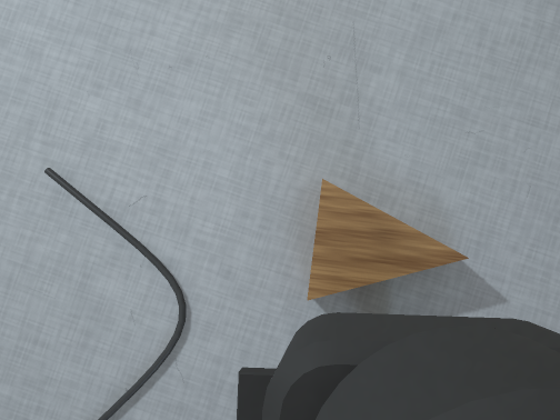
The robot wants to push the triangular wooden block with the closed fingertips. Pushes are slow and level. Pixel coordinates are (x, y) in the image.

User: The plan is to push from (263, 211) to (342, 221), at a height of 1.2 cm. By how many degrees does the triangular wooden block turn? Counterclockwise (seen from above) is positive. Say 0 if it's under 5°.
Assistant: -6
